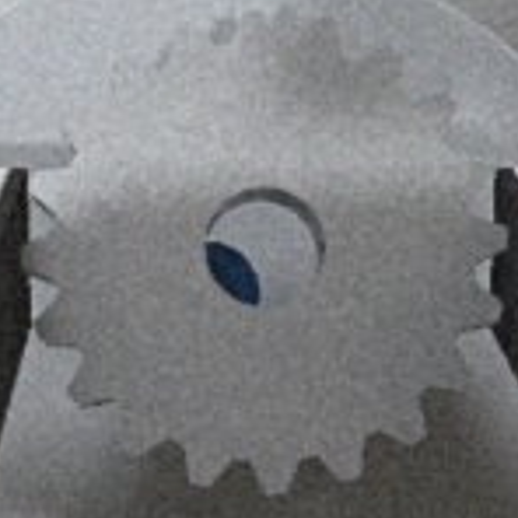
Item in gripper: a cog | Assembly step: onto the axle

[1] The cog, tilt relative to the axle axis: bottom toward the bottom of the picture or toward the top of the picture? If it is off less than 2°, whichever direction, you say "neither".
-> neither
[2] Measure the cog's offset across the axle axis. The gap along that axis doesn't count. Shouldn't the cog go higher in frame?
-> No
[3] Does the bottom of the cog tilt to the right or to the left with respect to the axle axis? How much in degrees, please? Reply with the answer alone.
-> 0°
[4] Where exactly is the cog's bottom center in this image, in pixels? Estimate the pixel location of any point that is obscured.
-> (260, 258)
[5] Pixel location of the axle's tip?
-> (207, 291)
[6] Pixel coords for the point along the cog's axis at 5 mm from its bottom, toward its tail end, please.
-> (262, 251)
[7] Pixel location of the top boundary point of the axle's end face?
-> (207, 260)
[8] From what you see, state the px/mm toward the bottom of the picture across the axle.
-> 12.0
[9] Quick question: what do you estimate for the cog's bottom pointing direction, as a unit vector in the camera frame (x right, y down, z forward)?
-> [0.00, 0.16, 0.99]
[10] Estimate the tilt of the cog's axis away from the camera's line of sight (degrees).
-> 7
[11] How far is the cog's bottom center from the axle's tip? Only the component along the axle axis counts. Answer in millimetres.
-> Hard to tell from nearly end-on: probably 0 to 10 mm. A look from the side would help.
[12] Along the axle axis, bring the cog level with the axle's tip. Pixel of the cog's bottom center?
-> (259, 259)
